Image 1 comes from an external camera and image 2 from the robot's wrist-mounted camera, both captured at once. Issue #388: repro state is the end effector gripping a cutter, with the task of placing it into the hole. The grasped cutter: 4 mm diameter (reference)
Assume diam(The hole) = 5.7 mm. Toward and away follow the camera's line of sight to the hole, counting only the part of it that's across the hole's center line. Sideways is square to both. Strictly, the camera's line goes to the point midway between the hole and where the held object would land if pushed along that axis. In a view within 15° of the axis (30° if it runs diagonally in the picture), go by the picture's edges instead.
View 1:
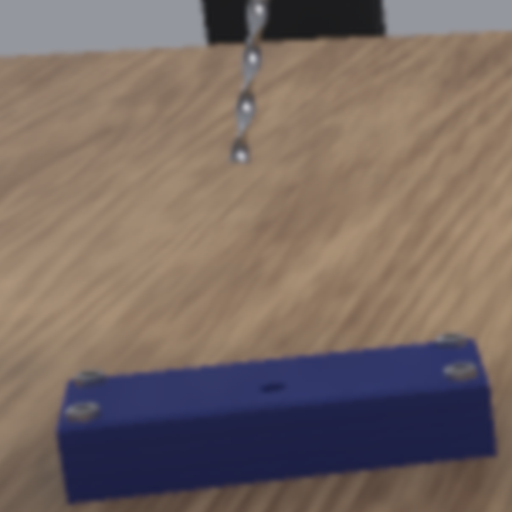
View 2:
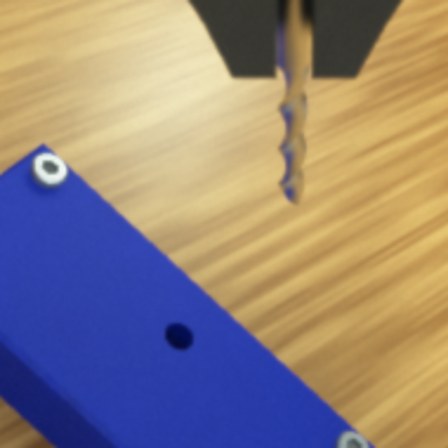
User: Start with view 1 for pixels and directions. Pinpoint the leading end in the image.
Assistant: [238, 163]

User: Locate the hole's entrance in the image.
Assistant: [272, 387]

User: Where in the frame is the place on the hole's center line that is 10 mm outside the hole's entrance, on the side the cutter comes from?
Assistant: [266, 341]

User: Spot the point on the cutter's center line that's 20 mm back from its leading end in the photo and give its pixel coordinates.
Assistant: [251, 66]

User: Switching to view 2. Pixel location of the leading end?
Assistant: [290, 194]

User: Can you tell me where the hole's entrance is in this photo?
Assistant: [179, 336]

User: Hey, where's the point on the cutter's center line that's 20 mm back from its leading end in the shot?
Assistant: [292, 122]

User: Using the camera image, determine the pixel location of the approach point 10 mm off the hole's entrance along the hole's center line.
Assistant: [199, 309]

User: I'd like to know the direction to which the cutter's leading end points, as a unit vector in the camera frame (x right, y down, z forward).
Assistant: [0.01, 0.31, 0.95]

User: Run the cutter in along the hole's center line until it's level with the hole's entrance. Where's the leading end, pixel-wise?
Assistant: [180, 340]

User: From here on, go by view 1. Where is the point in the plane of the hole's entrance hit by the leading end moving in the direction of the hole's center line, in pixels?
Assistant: [269, 387]

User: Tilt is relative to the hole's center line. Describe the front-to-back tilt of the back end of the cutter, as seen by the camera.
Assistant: Leaning away from the camera

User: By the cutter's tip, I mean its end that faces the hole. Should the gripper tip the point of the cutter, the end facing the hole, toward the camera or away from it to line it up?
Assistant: Away from it

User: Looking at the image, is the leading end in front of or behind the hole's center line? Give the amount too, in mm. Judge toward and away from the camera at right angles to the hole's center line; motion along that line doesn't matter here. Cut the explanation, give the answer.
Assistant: 0 mm

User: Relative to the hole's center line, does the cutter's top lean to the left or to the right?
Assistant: Right

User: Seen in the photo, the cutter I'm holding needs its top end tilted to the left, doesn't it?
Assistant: Yes
